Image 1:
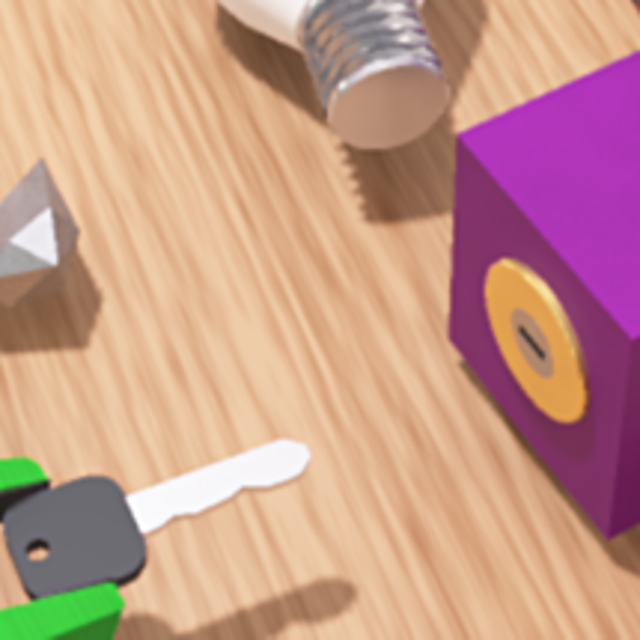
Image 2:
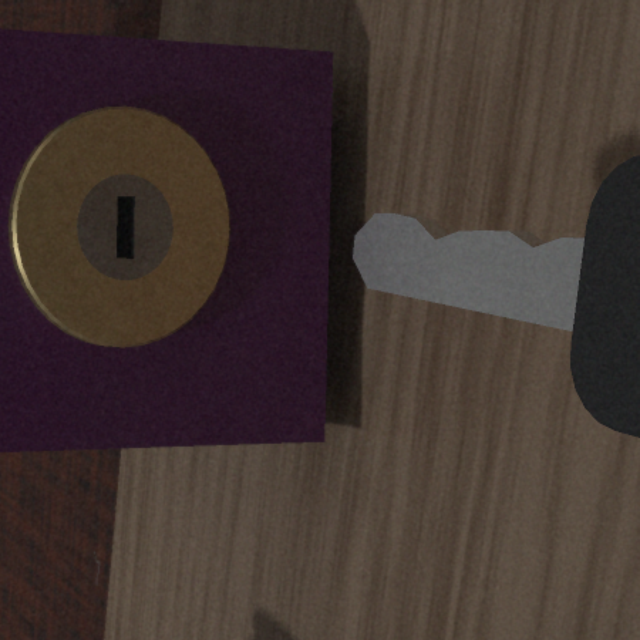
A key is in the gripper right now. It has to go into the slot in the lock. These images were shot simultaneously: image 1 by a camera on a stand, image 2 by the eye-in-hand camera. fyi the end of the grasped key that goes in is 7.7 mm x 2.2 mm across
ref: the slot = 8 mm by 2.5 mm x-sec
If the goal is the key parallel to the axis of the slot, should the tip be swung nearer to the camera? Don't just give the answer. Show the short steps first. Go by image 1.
If it were straight, the key would be seen about 73° from end-on
It's seen about 78° from end-on
Its rear end leans 78 - 73 = 5° further from the camera, so its tip points nearer to the camera
Answer: No
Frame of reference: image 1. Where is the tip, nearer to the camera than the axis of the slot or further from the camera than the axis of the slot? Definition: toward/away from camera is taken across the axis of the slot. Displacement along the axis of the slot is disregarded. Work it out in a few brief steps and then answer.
Image 1: tip at (307, 454), slot at (532, 343)
Image 2: tip at (362, 247), slot at (125, 227)
Let g be the gap along the axis, d the offset away from image 1's camera, and s the offset downward in image 1
s ≈ -0.3 mm
In image 1 it looks 43.4 mm out along the axis: 0.93 g + 0.37 d = 43.4
In image 2 it looks 4.3 mm across the axis (down is positive): 0.62 d - 0.79 s = 4.3
Solving: g = 44.1 mm, d = 6.6 mm
Answer: Further
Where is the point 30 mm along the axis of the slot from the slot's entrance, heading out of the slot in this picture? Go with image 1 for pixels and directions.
(388, 415)
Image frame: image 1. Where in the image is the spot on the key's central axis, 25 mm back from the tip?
(172, 504)
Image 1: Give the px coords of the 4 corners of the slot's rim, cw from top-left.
(520, 323), (545, 354), (544, 363), (519, 332)
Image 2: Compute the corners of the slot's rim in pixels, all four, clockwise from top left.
(117, 195), (134, 196), (133, 258), (116, 258)
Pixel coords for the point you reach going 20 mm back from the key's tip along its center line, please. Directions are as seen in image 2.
(495, 269)
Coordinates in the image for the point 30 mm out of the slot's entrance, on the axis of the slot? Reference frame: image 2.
(244, 215)
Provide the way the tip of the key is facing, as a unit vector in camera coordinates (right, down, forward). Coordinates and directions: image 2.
[-0.32, -0.19, 0.93]
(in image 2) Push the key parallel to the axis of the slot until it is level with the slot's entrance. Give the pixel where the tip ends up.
(163, 257)
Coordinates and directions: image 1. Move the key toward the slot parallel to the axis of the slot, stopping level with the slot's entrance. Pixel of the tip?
(519, 348)
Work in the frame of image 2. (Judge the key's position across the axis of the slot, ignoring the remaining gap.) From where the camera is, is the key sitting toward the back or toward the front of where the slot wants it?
back
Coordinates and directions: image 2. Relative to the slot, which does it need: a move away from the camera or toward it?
toward
